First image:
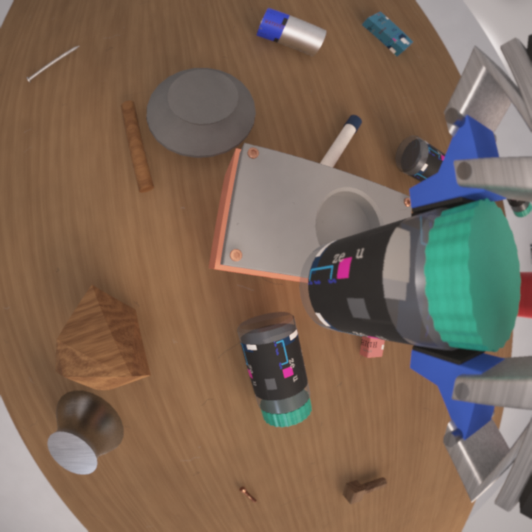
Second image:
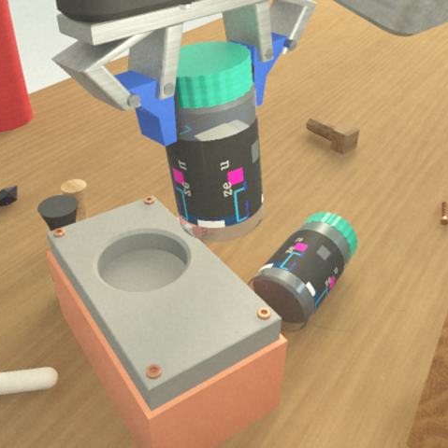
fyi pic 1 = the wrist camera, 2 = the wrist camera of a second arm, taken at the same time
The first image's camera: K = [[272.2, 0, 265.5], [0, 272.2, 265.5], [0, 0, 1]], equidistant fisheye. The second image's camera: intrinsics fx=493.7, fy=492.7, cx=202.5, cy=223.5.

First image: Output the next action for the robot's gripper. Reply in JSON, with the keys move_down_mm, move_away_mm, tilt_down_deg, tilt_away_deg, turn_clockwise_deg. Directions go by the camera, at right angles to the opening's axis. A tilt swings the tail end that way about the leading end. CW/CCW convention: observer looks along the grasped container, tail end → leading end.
{"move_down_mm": -28.9, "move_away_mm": 28.2, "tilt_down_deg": 5, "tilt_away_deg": -4, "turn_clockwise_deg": 0}
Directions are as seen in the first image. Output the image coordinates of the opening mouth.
(353,228)
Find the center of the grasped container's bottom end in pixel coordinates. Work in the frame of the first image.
(336,286)
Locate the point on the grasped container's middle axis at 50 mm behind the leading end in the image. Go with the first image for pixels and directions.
(421,280)
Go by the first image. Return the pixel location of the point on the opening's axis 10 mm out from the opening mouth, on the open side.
(363,226)
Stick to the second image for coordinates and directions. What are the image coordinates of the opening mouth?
(142,257)
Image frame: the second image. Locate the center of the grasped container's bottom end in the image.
(221,217)
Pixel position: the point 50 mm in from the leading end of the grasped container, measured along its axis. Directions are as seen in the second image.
(209,123)
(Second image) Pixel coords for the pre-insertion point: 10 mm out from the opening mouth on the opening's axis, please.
(140,242)
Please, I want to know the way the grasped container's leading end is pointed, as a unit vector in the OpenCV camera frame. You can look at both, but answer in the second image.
[0.13, 0.79, 0.60]
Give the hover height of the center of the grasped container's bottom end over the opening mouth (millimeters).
23 mm
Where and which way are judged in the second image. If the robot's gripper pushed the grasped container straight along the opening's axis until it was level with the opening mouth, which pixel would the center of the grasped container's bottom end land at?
(221,254)
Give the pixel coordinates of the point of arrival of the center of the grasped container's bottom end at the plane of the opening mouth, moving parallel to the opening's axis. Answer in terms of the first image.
(314,283)
